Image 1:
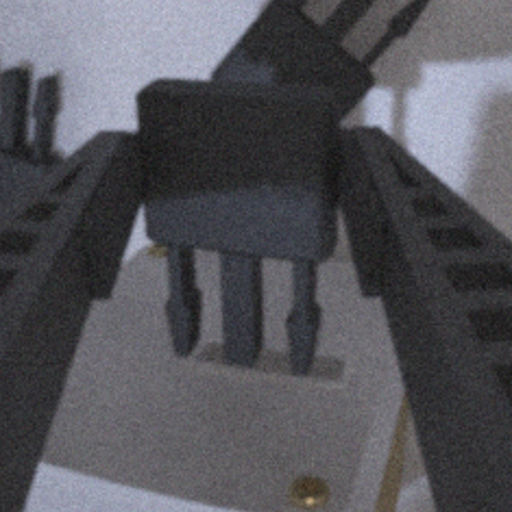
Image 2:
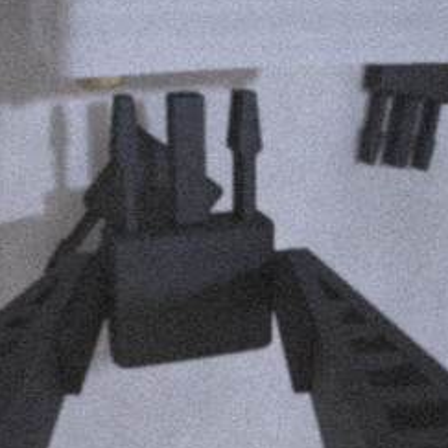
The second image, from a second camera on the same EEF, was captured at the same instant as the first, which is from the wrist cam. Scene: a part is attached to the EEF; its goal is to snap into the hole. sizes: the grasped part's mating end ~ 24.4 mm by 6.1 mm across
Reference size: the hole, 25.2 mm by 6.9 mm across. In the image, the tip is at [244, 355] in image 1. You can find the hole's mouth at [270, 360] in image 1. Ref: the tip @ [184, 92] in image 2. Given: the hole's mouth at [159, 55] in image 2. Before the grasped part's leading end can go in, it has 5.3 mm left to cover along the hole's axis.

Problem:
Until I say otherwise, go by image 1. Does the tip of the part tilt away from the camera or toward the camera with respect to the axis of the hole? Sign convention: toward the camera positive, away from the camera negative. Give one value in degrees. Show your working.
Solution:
Tip at [244, 355]
30 mm back along its center line: [239, 187]
If it were straight, that would be at [239, 182]
The difference has a component of 4.7 px toward the camera
At about 2.25 px/mm, that's 4.7 / 2.25 = 2.1 mm
Its back end leans asin(2.1 / 30) = 4° that way, so its tip points away from the camera
So: -4
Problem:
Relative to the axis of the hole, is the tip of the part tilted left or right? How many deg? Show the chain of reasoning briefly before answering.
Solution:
Tip at [244, 355]
30 mm back along its center line: [239, 187]
If it were straight, that would be at [239, 182]
The difference has a component of 0.1 px right
At about 6.89 px/mm, that's 0.1 / 6.89 = 0.0 mm
Its back end leans asin(0.0 / 30) = 0° that way
So: 0 degrees
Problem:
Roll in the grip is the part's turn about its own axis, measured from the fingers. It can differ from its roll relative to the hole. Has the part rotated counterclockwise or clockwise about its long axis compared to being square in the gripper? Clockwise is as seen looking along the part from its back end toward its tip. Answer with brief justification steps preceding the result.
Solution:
Across its tip, its midline runs from [180, 345] to [311, 365]
Square in the fingers, that would run from [176, 355] to [312, 354]
So it's rolled about 16° clockwise
So: clockwise
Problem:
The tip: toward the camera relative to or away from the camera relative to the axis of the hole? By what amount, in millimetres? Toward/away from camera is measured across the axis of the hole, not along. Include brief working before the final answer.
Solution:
Image 1: tip at [244, 355], hole at [270, 360]
Image 2: tip at [184, 92], hole at [159, 55]
Let g be the gap along the axis, d the offset away from image 1's camera, and s the offset to the right in image 1
s ≈ -4.3 mm
In image 1 it looks 0.9 mm out along the axis: 0.84 g + 0.54 d + 0.01 s = 0.9
In image 2 it looks 5.9 mm out along the axis: 1.0 g - 0.09 d - 0.01 s = 5.9
Solving: g = 5.3 mm, d = -6.5 mm
So: 6.5 mm toward
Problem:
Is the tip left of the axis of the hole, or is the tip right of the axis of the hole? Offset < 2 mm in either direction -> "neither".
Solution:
left
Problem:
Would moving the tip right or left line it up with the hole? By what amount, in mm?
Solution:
4.3 mm right
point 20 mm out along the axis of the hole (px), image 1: [269, 257]
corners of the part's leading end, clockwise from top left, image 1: [187, 335], [315, 354], [307, 376], [173, 355]
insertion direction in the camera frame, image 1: [0.02, 0.98, 0.17]
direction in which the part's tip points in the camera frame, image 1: [0.02, 0.97, 0.24]
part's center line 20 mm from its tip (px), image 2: [187, 215]
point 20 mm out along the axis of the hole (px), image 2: [163, 171]
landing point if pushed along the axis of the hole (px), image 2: [183, 59]
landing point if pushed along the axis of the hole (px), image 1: [245, 382]
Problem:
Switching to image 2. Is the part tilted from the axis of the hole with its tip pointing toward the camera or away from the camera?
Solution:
away
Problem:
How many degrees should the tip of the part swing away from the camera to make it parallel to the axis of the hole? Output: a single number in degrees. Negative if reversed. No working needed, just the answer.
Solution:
-4
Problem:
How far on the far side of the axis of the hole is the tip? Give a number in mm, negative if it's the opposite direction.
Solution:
-6.7
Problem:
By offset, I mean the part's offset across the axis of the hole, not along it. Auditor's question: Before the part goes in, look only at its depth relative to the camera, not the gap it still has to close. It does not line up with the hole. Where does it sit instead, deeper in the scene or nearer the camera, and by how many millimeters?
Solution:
Nearer the camera, 6.7 mm
